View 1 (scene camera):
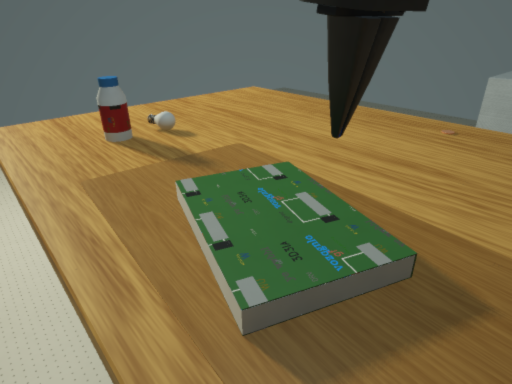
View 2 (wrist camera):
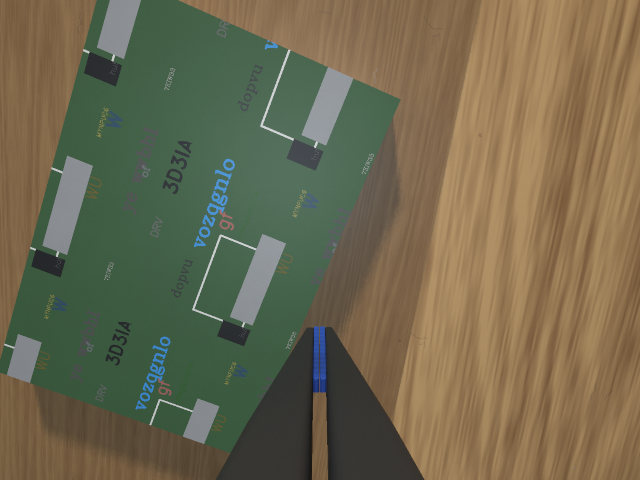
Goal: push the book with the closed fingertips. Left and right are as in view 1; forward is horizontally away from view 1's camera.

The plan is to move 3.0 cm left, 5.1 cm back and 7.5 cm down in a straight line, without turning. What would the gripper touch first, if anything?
The book
